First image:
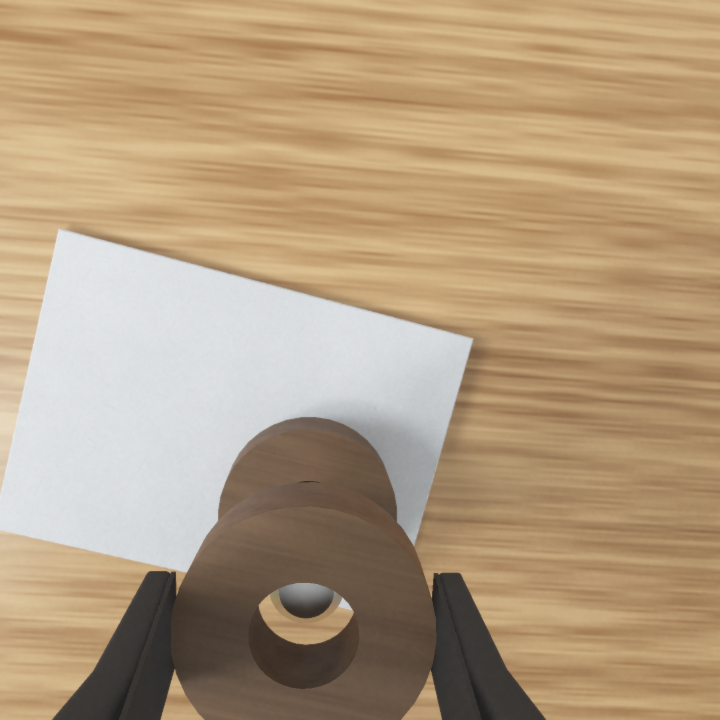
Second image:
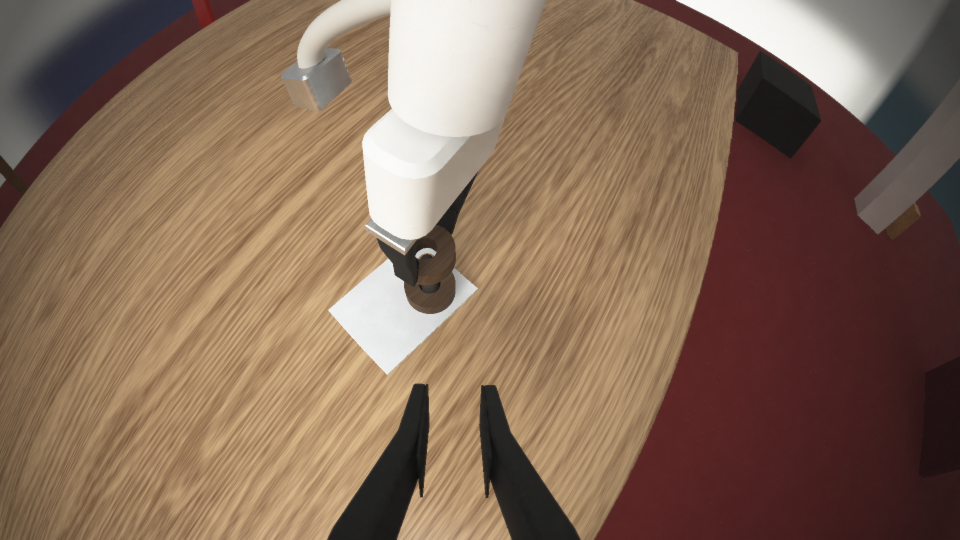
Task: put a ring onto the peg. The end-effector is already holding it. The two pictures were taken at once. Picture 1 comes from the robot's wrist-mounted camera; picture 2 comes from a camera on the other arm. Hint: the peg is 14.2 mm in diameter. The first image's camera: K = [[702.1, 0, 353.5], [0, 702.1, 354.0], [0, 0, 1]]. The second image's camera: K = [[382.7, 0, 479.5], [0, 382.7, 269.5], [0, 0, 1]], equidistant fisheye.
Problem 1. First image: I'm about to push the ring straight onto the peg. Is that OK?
Yes. It's lined up and straight, so push it straight on.
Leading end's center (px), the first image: (307, 597)
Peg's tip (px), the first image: (306, 592)
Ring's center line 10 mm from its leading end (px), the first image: (305, 623)
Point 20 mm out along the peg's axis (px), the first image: (305, 650)
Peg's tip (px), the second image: (426, 260)
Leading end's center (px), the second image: (426, 258)
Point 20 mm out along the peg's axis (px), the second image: (425, 245)
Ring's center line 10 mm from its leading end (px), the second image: (425, 251)
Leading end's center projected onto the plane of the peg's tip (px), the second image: (426, 259)
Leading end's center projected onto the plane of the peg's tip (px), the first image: (307, 592)
